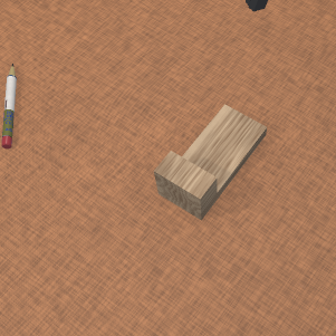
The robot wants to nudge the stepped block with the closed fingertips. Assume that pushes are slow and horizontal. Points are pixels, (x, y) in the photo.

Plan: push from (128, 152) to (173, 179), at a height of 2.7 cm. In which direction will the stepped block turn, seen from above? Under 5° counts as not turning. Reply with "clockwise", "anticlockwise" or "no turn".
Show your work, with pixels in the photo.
In the photo, it goes mostly right.
The center of mass is at (205, 166). Projected to the push's height, it's at (204, 160).
The push's line passes below the center of mass.
Pushing right, below the center of mass, turns it counterclockwise.
Answer: anticlockwise
